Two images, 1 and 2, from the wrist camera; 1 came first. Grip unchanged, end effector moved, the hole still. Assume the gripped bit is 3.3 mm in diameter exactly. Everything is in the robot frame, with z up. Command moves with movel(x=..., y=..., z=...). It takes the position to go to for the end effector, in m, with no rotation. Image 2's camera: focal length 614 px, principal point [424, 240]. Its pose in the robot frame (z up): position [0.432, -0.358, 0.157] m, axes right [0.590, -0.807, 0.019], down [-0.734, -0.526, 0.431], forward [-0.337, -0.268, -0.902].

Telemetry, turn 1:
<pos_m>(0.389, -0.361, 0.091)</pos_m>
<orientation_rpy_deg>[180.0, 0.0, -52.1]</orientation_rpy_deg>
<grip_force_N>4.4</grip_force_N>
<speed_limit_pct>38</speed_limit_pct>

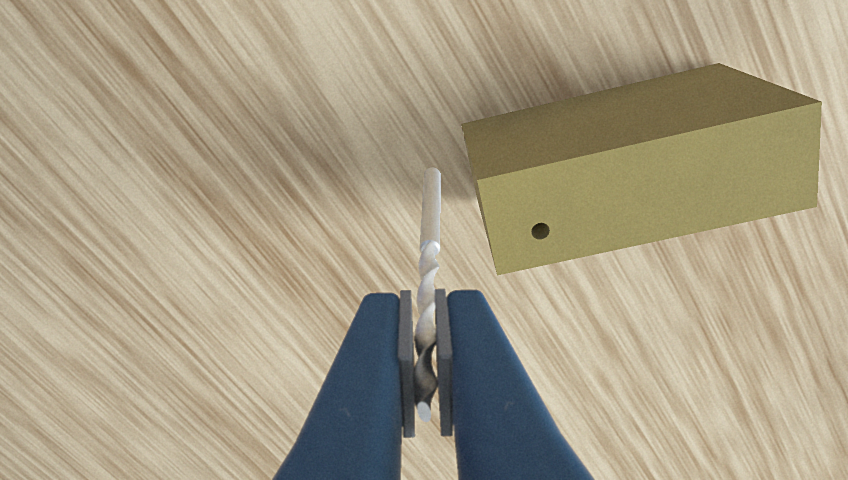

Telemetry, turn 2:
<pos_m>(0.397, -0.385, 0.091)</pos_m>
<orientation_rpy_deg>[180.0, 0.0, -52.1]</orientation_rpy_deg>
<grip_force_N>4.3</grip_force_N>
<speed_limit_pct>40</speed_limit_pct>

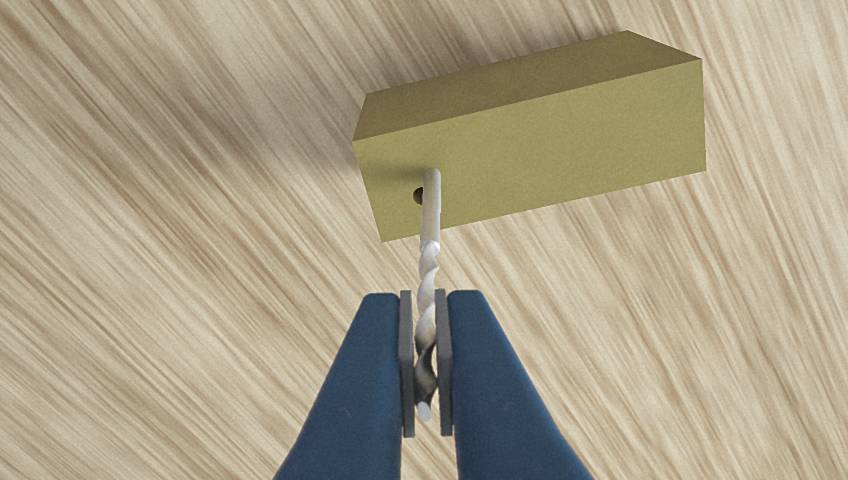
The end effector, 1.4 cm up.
movel(x=0.397, y=-0.385, z=0.105)
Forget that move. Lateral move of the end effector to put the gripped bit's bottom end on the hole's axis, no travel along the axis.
movel(x=0.392, y=-0.386, z=0.091)
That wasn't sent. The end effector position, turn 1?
(0.389, -0.361, 0.091)
